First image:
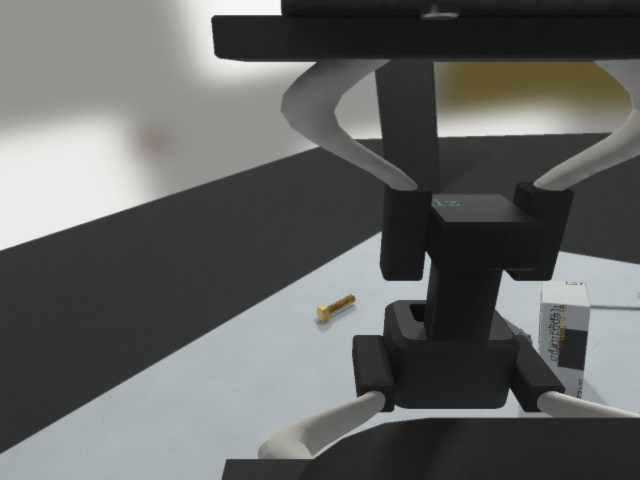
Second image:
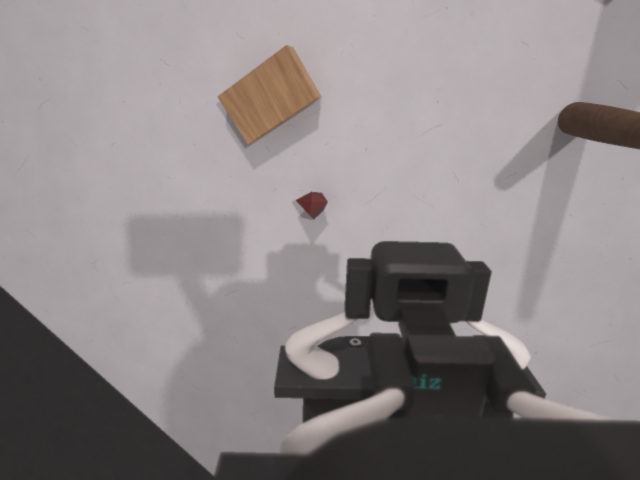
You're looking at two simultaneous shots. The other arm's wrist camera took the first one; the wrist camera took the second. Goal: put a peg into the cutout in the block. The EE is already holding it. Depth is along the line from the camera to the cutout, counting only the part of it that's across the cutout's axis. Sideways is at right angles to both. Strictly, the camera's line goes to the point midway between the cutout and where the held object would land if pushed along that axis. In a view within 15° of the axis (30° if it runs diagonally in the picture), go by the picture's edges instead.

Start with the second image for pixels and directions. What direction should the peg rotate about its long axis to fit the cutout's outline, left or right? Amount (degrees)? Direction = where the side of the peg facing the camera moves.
0°

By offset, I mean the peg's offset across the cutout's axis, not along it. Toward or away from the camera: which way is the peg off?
Away from the camera

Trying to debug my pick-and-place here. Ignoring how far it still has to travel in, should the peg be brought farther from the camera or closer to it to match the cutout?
Closer

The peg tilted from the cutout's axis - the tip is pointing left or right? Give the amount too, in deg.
0°

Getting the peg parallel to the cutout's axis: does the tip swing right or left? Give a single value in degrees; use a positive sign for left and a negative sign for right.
0
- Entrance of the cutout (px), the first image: (441, 312)
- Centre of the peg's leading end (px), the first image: (454, 333)
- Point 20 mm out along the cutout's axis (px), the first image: (451, 243)
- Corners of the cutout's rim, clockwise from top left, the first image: (409, 304), (464, 304), (475, 321), (415, 321)
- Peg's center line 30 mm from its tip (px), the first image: (474, 216)
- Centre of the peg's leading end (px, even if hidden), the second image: (420, 316)
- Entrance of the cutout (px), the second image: (422, 290)
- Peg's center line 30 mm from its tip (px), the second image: (447, 385)
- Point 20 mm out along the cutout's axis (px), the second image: (439, 329)
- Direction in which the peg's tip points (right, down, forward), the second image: [0.01, -0.40, 0.92]
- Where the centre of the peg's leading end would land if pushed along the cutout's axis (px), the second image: (420, 316)
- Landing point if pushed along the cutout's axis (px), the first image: (454, 334)
